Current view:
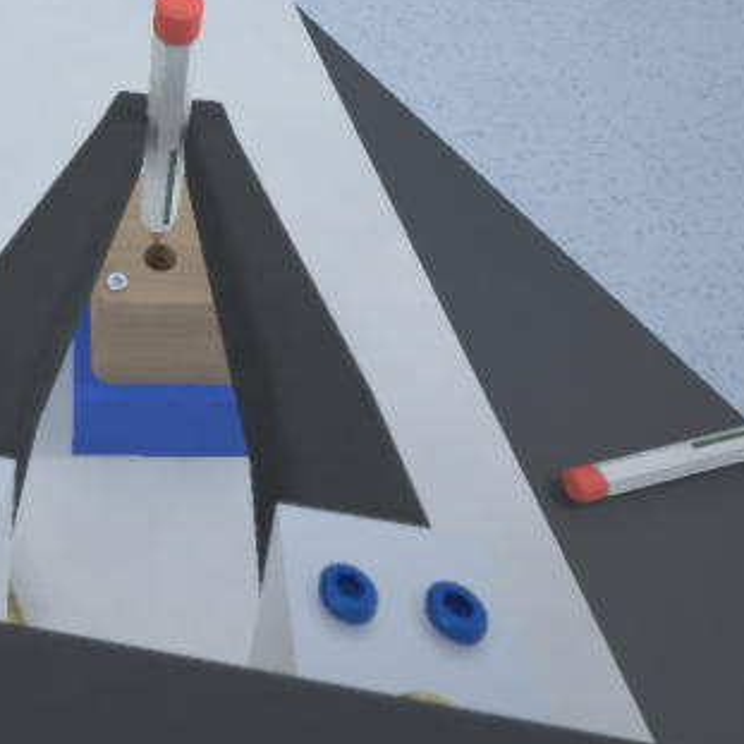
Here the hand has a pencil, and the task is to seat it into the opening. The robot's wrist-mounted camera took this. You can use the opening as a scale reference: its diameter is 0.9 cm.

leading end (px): (156, 242)
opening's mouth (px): (160, 257)
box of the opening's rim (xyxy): [143, 243, 177, 271]
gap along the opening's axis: 11 mm
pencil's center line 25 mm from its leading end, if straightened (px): (164, 174)
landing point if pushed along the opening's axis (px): (152, 269)

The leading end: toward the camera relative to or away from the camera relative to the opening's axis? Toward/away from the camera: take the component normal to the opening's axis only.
toward

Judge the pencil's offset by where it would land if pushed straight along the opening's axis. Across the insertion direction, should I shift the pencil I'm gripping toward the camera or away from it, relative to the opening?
I should shift it away from the camera.

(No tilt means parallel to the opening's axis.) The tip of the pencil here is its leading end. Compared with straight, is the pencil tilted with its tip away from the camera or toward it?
It's tilted with its tip away from the camera.

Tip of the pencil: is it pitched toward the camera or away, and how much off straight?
Away, 9°
